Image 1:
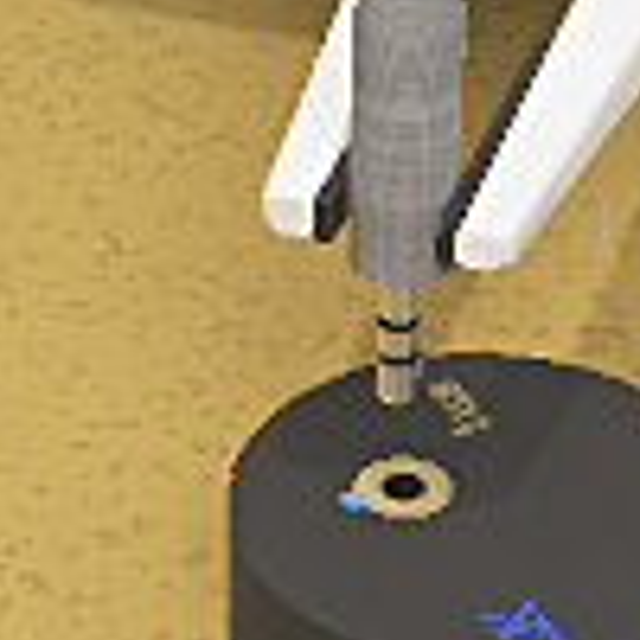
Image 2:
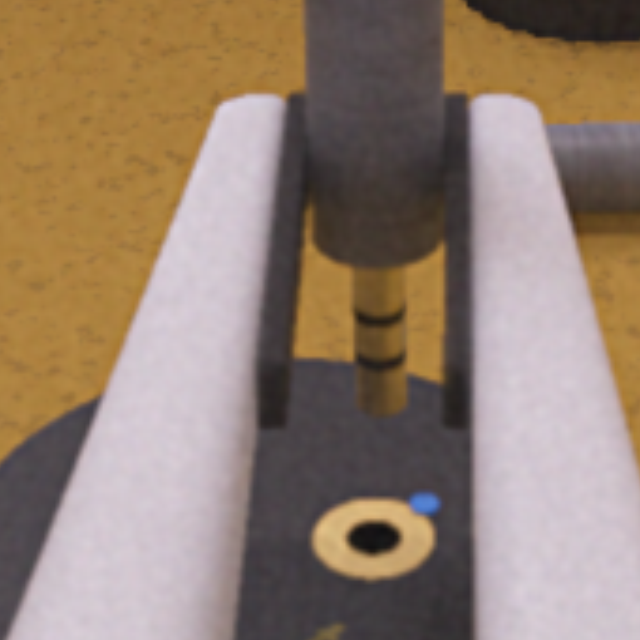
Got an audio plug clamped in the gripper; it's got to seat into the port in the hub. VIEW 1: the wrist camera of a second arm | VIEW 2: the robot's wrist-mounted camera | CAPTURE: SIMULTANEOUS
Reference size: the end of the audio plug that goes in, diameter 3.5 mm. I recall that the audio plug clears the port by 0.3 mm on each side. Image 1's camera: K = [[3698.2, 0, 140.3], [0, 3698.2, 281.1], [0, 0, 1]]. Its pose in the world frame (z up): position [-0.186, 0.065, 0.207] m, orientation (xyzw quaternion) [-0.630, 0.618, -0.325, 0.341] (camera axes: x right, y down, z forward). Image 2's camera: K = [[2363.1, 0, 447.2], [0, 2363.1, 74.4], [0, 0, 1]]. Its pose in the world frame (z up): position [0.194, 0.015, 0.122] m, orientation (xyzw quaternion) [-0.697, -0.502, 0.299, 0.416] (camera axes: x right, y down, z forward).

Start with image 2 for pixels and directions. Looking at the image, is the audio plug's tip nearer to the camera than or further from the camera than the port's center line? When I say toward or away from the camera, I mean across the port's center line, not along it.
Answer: Further
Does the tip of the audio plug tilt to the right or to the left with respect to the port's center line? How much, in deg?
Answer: 0°
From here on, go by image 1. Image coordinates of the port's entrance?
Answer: (403, 487)
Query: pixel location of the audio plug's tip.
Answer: (396, 396)
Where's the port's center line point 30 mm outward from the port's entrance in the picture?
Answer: (413, 193)
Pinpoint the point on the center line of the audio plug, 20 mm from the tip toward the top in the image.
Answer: (402, 196)
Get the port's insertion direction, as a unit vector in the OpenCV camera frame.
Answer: [0.01, 0.83, 0.56]
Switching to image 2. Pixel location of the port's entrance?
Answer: (373, 538)
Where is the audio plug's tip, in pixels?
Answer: (380, 407)
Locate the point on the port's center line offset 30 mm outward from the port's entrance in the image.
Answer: (366, 167)
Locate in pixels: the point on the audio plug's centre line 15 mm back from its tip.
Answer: (377, 220)
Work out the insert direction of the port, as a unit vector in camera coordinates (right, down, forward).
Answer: [0.00, 0.88, 0.47]
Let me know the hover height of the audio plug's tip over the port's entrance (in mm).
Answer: 10
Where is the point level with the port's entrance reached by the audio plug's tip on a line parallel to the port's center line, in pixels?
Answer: (382, 527)
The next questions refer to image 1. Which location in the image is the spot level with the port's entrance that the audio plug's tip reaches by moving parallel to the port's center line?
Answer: (393, 494)
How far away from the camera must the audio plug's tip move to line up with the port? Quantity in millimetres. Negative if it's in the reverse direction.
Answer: 1
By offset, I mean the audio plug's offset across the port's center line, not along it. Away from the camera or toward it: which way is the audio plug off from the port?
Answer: toward
